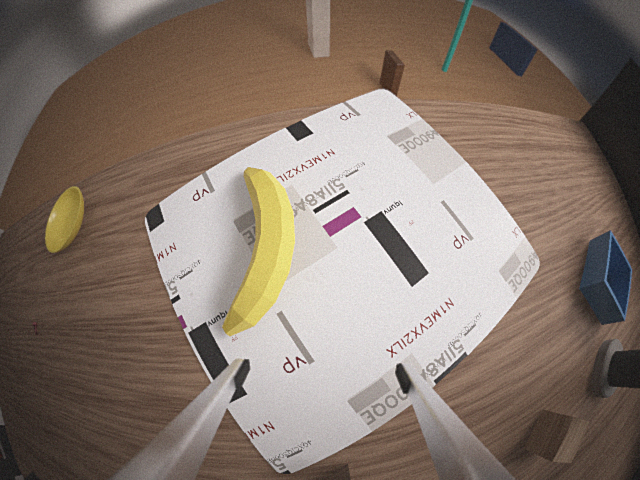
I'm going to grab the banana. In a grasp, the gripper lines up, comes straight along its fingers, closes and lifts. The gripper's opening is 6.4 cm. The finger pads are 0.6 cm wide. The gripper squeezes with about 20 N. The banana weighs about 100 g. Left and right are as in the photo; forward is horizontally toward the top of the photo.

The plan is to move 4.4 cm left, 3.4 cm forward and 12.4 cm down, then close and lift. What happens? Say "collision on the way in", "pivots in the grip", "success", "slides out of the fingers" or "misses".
collision on the way in
